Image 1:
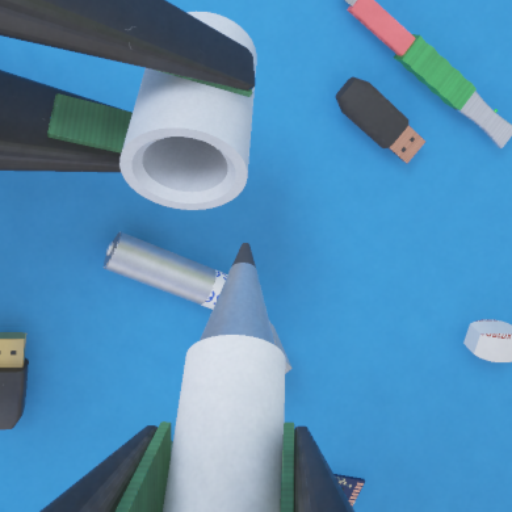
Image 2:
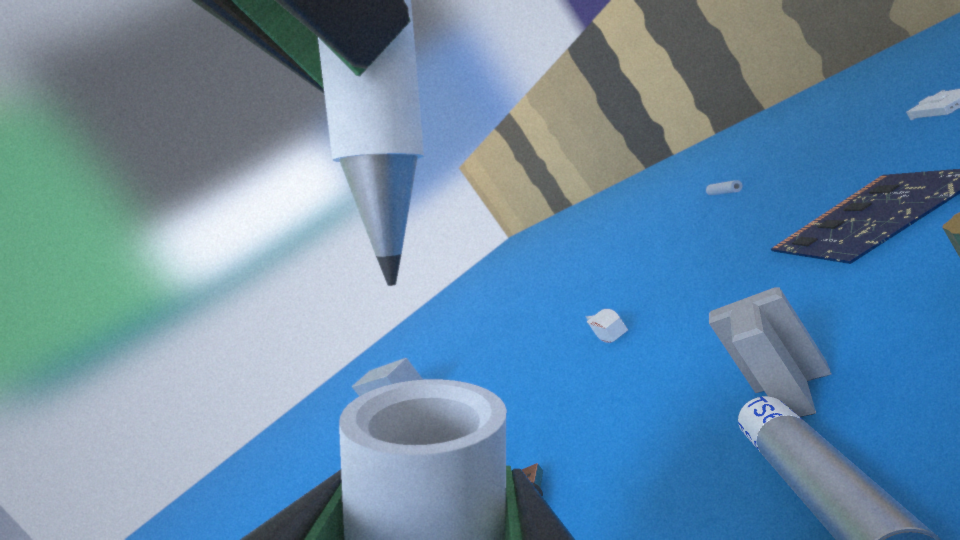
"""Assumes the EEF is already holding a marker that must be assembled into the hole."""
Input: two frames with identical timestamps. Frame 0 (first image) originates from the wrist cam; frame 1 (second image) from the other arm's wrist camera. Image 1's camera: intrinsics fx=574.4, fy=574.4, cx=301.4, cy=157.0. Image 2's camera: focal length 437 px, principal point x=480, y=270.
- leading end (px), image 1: x=245, y=245
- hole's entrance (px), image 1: x=184, y=172
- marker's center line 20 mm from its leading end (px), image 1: x=238, y=335
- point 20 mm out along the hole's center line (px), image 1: x=171, y=246
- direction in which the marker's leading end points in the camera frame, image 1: [0.00, -0.69, 0.72]
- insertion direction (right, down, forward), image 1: [0.00, -0.74, 0.67]
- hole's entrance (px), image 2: x=424, y=410
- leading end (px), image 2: x=391, y=285
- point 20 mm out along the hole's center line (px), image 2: x=422, y=298
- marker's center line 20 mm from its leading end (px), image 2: x=381, y=183
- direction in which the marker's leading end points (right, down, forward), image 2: [0.07, 0.98, 0.16]
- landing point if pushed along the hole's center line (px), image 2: x=394, y=381
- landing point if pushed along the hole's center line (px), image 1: x=251, y=170
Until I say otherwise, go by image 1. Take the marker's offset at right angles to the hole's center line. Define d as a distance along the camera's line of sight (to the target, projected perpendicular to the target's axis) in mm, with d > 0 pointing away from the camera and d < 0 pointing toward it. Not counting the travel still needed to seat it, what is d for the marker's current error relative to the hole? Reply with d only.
-3.6
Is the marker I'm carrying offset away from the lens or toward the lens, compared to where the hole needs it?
It's offset toward the lens.
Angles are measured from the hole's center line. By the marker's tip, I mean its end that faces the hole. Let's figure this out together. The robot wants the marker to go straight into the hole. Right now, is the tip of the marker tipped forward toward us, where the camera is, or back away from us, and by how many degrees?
Back away from us, 4 degrees.
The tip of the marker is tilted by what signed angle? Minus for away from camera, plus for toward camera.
-4°
